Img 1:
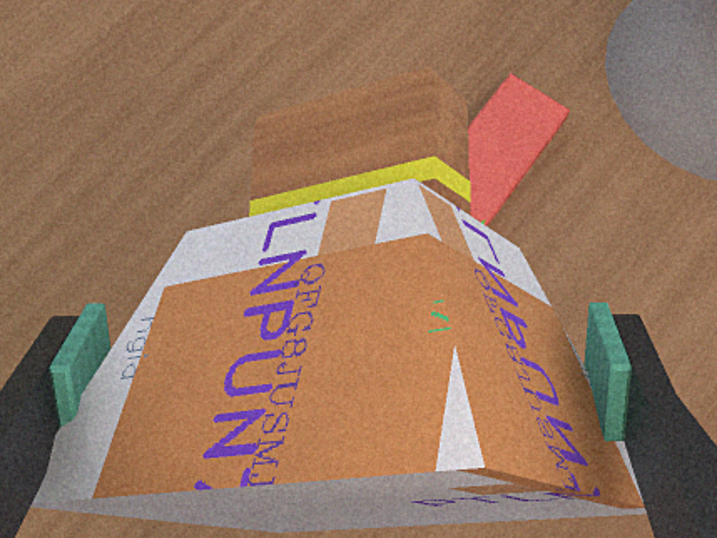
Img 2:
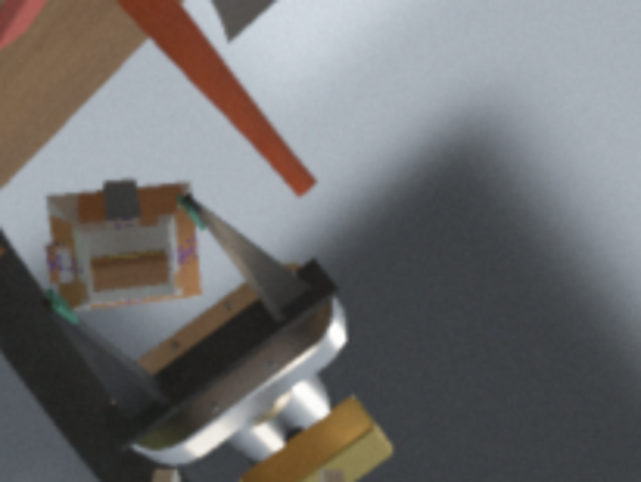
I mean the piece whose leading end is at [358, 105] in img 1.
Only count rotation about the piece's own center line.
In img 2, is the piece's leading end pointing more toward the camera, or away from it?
toward
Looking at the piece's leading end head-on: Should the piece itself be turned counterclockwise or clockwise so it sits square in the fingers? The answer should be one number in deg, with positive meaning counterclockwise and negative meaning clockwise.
31
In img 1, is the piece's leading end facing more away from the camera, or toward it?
away
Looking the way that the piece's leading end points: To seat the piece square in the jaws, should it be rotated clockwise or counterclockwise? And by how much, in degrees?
clockwise, 31°
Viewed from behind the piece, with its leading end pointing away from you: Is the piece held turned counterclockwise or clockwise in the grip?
counterclockwise
